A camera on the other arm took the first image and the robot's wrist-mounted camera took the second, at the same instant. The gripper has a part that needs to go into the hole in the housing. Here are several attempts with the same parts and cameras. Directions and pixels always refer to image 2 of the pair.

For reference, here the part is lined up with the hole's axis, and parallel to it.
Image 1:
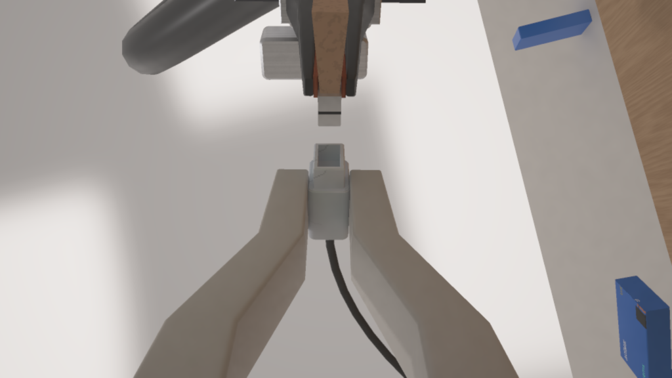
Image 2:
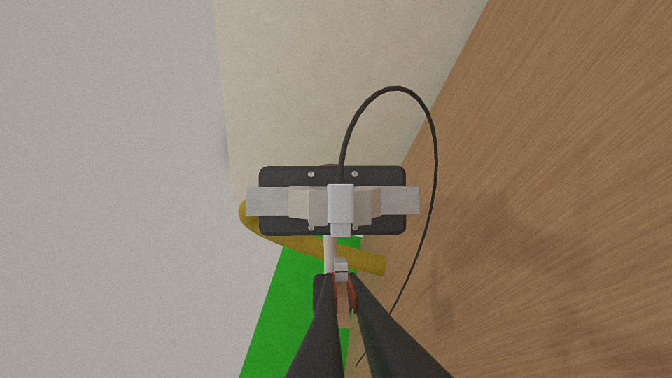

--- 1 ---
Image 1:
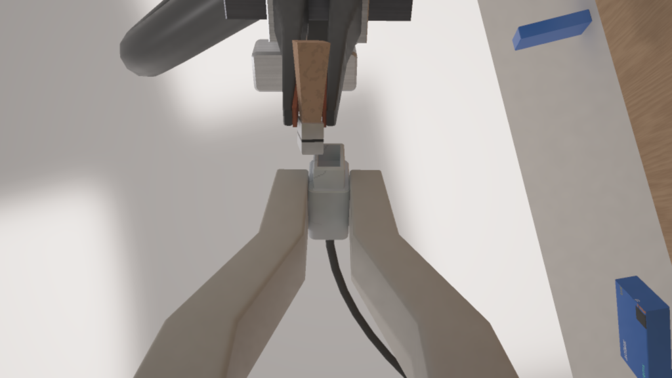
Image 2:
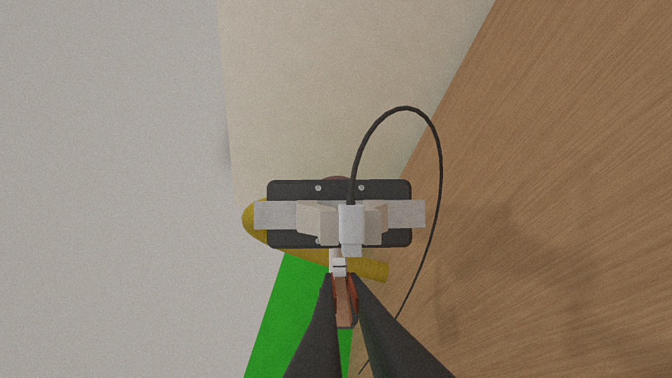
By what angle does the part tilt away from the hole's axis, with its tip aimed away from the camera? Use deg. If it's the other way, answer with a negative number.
15
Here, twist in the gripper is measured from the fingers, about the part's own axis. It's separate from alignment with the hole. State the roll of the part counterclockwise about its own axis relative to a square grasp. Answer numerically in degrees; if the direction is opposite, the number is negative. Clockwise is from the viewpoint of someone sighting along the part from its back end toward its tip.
9
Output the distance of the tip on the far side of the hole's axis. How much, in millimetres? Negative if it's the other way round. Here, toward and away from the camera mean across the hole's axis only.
-1

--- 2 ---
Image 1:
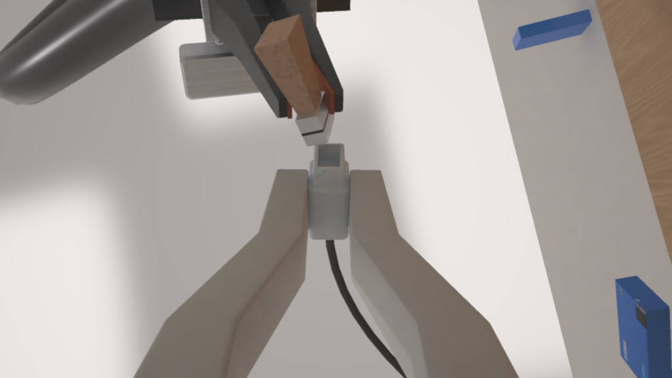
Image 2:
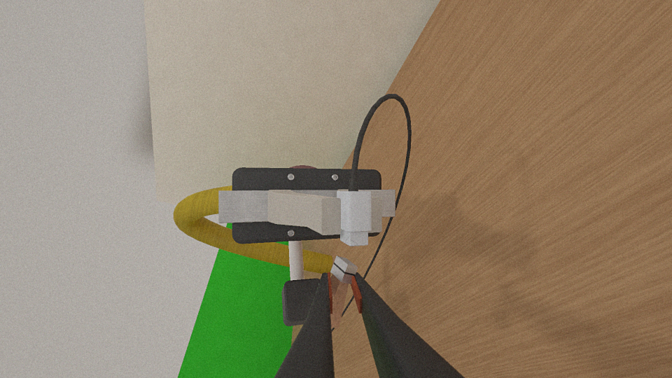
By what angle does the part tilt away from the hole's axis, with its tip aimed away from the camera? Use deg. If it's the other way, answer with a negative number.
3
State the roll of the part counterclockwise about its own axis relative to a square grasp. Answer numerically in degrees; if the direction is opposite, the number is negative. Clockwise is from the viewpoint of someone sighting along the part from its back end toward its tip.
-25
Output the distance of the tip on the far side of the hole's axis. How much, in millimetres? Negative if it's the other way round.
3
